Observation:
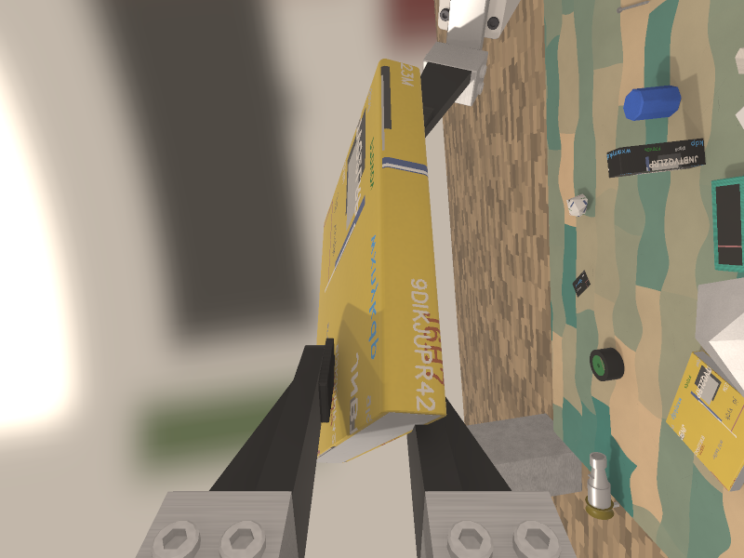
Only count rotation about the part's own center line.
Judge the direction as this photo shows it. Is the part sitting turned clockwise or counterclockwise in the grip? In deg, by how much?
clockwise, 16°
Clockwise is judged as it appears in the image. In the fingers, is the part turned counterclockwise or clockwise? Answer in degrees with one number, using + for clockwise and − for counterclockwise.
16
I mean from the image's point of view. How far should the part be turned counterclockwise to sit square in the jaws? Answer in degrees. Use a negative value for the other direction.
16
